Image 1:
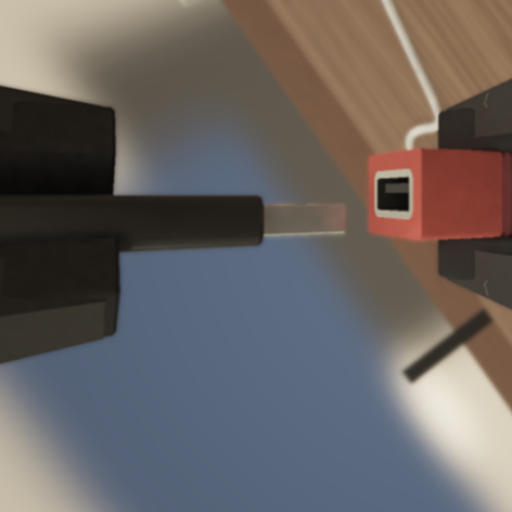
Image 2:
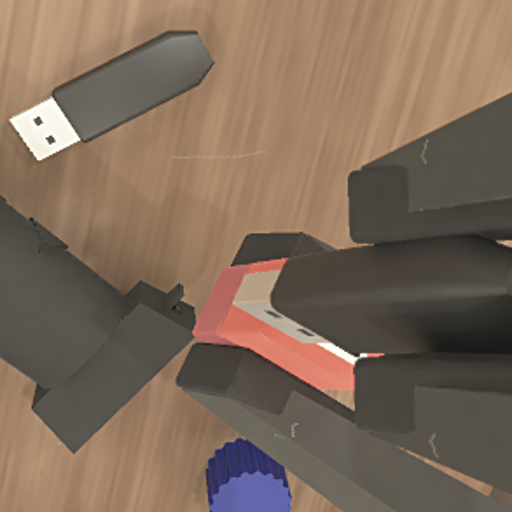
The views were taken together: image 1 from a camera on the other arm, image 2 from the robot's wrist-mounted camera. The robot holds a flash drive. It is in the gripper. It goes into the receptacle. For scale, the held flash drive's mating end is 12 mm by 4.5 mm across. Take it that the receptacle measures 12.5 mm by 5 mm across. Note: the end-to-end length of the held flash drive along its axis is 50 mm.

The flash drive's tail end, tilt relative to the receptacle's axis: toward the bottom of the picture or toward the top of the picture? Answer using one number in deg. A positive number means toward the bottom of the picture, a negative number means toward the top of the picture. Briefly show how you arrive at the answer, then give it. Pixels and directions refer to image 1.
Tip at (334, 217)
30 mm back along its center line: (109, 222)
If it were straight, that would be at (109, 222)
The difference has a component of 0.0 px toward the bottom of the picture
At about 7.52 px/mm, that's 0.0 / 7.52 = 0.0 mm
Its tail end leans asin(0.0 / 30) = 0° that way
Answer: 0
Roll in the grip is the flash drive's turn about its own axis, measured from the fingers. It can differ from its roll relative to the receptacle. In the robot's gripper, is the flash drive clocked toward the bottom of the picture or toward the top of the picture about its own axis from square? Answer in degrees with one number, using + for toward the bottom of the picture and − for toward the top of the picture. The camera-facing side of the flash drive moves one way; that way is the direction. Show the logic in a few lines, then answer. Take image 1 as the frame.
Across its tip, its midline runs from (334, 203) to (334, 231)
Square in the fingers, that would run from (332, 205) to (336, 230)
So it's rolled about 29° toward the bottom of the picture
Answer: 29
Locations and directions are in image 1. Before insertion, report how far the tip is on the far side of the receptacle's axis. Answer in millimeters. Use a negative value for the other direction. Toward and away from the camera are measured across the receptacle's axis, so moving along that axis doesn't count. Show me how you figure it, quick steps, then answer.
Image 1: tip at (334, 217), receptacle at (392, 194)
Image 2: tip at (274, 309), receptacle at (332, 325)
Let g be the gap along the axis, d the offset away from image 1's camera, and s the offset downward in image 1
s ≈ 3.6 mm
In image 1 it looks 9.3 mm out along the axis: 0.92 g + 0.38 d - 0.01 s = 9.3
In image 2 it looks -7.6 mm out along the axis: 0.53 g - 0.75 d - 0.39 s = -7.6
Solving: g = 5.2 mm, d = 11.9 mm
Answer: 11.9
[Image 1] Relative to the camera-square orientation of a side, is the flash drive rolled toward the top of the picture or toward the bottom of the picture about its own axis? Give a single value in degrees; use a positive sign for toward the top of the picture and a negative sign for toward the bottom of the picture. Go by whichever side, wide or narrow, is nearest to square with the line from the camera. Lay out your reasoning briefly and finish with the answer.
Across its tip, its midline runs from (334, 203) to (334, 231)
Square to the camera, that would run from (333, 203) to (334, 231)
So it's rolled about 2° toward the bottom of the picture
Answer: -2
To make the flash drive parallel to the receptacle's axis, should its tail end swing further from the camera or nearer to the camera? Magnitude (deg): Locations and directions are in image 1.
0°
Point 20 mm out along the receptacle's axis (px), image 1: (248, 194)
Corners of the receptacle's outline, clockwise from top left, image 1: (377, 178), (409, 176), (409, 212), (377, 209)
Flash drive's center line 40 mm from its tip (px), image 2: (469, 296)
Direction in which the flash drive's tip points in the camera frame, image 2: [-0.64, 0.05, 0.77]
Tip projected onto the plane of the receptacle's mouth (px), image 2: (256, 310)
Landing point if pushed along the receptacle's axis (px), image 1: (364, 217)
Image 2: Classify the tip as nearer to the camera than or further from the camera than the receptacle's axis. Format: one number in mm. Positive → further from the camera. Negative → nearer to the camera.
-12.2
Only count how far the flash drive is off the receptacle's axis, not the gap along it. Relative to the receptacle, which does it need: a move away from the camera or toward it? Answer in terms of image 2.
away
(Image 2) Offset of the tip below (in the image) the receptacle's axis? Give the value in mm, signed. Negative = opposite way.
-2.6
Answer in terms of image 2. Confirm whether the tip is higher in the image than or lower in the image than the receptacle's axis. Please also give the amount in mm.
Higher, 2.6 mm
